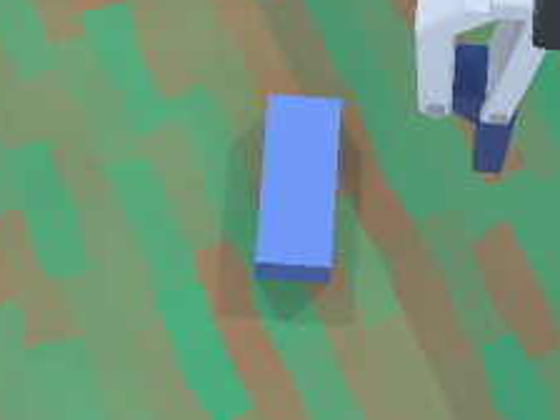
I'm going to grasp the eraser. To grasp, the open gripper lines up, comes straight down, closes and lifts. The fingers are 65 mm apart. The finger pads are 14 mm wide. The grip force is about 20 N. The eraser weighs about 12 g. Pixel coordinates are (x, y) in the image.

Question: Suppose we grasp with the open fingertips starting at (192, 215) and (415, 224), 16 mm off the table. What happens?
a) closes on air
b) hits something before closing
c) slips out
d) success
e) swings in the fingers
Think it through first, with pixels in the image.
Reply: Way in: clear.
Between the pads: nothing. They close 4 mm short of it.
Answer: a
